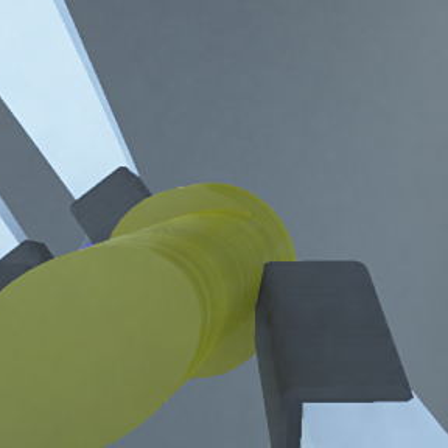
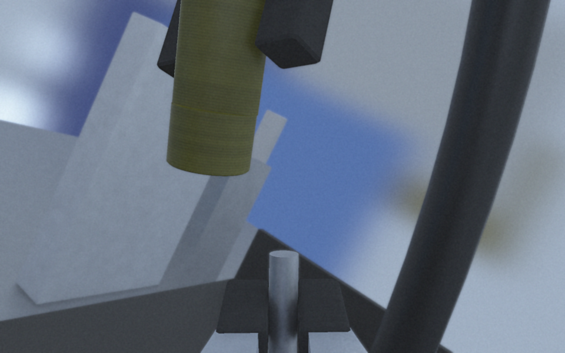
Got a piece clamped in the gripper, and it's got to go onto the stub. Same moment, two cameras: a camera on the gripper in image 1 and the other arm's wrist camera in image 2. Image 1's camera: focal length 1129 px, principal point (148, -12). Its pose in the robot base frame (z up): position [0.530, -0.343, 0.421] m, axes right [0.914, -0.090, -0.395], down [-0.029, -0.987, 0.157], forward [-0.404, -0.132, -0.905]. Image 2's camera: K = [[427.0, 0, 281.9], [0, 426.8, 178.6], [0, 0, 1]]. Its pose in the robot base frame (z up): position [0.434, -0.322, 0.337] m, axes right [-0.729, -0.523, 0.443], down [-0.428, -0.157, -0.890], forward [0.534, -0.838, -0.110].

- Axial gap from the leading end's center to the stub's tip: 17 mm
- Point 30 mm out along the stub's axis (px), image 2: (286, 100)
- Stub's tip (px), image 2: (284, 253)
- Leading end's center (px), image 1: (213, 267)
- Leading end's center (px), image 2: (208, 165)
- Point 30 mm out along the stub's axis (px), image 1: (68, 391)
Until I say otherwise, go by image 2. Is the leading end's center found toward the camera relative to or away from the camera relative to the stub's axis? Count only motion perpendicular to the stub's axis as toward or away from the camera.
Away
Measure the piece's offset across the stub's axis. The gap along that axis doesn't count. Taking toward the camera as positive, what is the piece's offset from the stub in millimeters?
-2 mm
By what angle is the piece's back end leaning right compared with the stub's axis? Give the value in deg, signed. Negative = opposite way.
7
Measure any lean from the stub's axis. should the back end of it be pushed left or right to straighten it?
left
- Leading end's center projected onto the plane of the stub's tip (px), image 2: (208, 251)
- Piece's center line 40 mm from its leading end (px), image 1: (95, 339)
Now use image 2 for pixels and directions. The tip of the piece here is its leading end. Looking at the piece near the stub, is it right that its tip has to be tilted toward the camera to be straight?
Yes
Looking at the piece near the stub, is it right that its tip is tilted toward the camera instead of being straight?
No
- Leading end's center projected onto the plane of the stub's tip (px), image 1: (209, 240)
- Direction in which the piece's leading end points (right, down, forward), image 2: [-0.15, 0.96, 0.24]
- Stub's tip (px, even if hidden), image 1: (95, 314)
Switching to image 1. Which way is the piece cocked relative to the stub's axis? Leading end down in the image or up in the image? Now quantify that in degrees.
Down, 3°
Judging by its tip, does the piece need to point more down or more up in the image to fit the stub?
up
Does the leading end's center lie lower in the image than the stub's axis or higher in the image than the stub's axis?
Higher
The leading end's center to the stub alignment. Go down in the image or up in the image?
Down
